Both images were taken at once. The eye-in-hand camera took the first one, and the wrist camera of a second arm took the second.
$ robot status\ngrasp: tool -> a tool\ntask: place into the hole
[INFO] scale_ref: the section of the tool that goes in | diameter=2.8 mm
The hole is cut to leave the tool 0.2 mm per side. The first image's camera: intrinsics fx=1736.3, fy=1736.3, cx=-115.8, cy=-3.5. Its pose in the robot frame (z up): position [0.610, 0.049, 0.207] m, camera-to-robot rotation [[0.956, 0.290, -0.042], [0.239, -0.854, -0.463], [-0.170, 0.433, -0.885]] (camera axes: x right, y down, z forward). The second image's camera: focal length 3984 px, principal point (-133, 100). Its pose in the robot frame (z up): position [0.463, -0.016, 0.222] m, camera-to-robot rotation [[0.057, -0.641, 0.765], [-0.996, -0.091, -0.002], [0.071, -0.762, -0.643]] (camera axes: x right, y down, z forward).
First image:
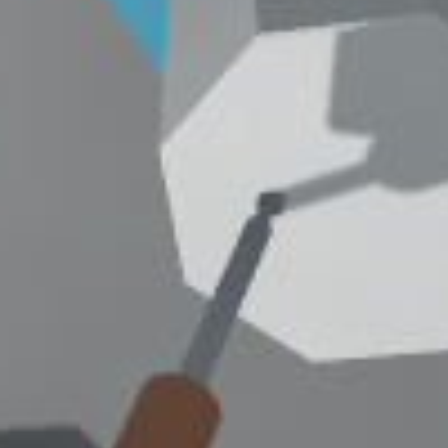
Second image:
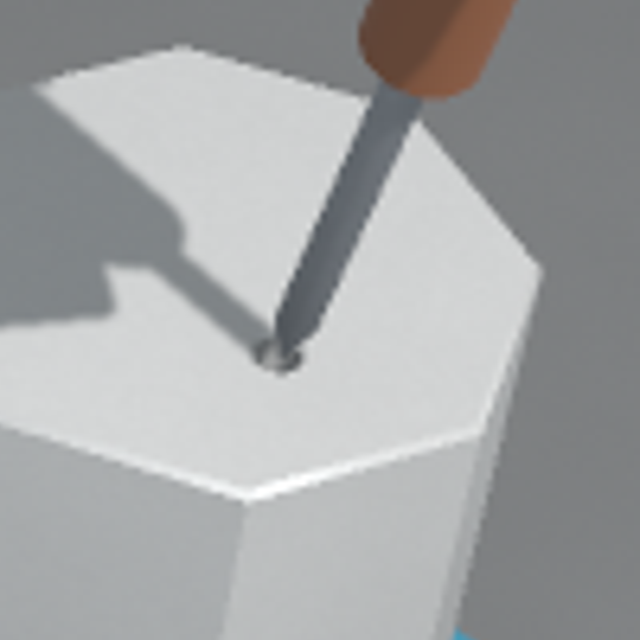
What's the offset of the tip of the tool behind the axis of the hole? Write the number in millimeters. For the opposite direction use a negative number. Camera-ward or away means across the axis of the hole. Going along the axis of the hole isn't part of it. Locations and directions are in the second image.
-0.5
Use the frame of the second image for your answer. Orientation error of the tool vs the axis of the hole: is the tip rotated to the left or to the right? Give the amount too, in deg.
left, 8°
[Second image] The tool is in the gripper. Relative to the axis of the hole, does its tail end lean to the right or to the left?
right
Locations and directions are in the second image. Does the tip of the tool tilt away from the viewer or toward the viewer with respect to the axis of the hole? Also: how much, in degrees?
away, 13°
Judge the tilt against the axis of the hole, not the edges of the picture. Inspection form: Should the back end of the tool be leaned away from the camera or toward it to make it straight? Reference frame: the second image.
The back end should be leaned 13° away from the camera.
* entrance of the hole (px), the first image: (273, 205)
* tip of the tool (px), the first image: (268, 206)
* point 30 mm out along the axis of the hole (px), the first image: (283, 388)
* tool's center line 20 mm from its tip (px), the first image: (218, 319)
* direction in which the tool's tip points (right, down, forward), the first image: [0.41, -0.44, 0.80]
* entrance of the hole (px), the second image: (276, 352)
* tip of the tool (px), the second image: (281, 355)
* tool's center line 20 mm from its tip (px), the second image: (362, 177)
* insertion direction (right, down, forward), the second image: [-0.07, 0.76, 0.64]
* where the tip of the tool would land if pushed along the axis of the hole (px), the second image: (280, 358)
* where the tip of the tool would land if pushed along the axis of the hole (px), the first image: (268, 205)
